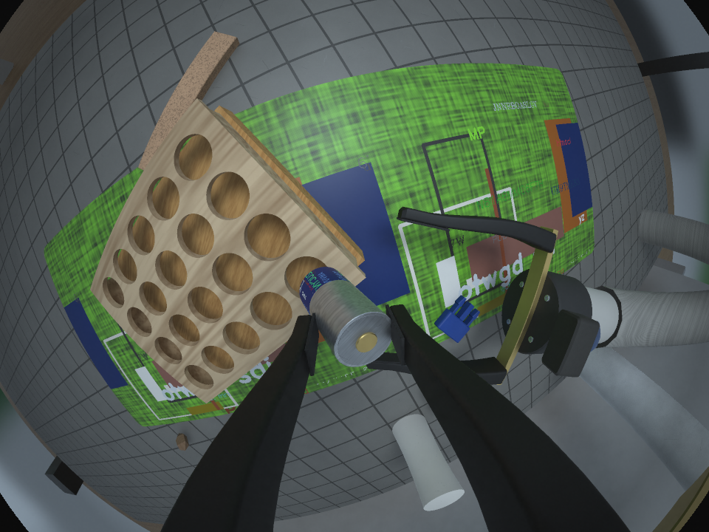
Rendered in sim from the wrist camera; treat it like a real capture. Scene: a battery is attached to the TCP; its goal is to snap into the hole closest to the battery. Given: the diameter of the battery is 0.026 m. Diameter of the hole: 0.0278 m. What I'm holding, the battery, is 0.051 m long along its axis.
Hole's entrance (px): (307, 278)
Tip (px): (322, 289)
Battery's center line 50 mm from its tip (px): (365, 341)
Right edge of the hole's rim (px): (330, 283)
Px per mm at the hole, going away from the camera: 1.6
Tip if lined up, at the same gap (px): (304, 288)
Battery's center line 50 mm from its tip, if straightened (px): (315, 346)
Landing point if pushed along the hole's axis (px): (323, 279)
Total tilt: 23 degrees
